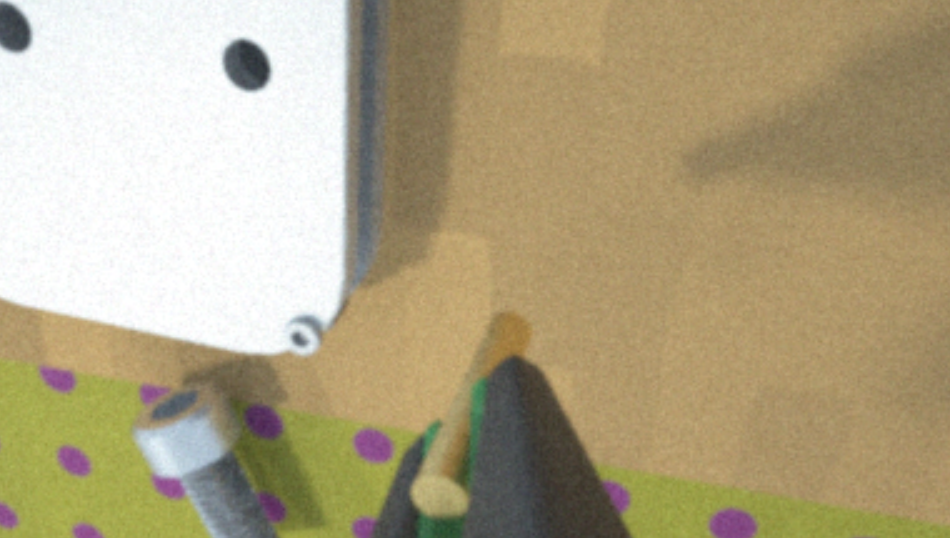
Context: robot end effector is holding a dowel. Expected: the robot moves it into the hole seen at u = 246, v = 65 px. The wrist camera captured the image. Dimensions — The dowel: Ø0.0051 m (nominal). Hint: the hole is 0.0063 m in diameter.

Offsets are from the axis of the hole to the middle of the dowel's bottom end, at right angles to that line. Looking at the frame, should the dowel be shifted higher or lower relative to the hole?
Higher
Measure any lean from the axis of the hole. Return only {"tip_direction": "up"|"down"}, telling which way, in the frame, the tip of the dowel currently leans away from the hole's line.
{"tip_direction": "up"}
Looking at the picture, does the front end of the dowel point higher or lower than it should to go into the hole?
higher
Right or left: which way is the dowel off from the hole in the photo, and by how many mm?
Right, 34.0 mm
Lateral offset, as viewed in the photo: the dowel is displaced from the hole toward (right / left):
Right
